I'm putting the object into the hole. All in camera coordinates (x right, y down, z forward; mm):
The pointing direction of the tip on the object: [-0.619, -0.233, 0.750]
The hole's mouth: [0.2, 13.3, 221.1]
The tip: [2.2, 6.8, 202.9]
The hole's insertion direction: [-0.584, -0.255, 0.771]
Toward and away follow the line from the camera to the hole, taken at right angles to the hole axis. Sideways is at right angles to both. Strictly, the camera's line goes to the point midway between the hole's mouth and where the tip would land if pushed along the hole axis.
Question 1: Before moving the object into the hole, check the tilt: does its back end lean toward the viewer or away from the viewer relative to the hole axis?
away
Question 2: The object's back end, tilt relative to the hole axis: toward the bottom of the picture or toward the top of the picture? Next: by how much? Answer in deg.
2° up
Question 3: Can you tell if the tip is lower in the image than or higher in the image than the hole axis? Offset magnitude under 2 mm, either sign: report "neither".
higher
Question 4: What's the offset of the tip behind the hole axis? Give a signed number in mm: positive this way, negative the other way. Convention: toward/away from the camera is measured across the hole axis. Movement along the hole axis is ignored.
-12.6
